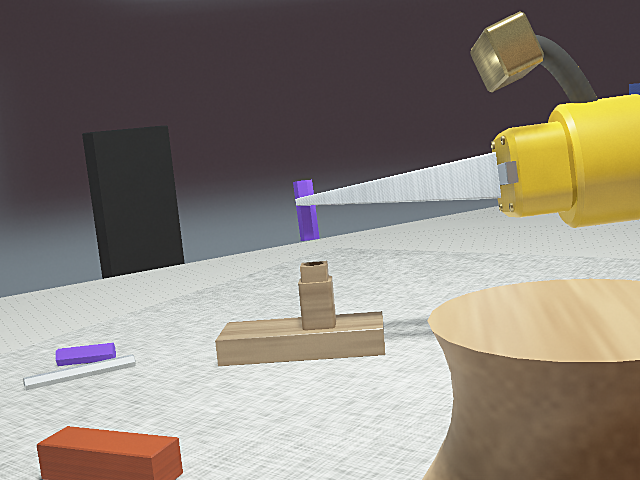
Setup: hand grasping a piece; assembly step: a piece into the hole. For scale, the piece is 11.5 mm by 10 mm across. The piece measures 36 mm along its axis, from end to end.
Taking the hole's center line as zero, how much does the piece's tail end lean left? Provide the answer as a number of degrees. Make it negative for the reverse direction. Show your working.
Lower end at [310, 239]
30 mm back along its center line: [303, 190]
If it were straight, that would be at [305, 190]
The difference has a component of 1.8 px left
At about 1.67 px/mm, that's 1.8 / 1.67 = 1.1 mm
Its tail end leans asin(1.1 / 30) = 2° that way, so its lower end points right
=> 2
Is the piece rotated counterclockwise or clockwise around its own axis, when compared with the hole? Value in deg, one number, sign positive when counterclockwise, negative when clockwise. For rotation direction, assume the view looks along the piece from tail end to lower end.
1
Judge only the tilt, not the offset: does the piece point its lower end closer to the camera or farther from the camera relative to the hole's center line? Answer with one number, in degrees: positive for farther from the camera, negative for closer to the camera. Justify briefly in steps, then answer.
If it were straight, the piece would be seen about 81° from end-on
It's seen about 88° from end-on
Its tail end leans 88 - 81 = 7° farther from the camera, so its lower end points closer to the camera
=> -7
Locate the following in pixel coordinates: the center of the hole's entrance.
[313, 263]
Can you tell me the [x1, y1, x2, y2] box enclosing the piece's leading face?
[301, 238, 319, 241]
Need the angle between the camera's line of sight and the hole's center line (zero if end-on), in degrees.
79°
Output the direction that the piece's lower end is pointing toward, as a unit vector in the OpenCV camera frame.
[0.13, 0.99, 0.03]
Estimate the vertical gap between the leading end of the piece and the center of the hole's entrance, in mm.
14.2 mm
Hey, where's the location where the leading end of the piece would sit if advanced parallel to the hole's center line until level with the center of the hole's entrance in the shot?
[312, 262]
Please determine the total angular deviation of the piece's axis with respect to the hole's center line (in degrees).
8°
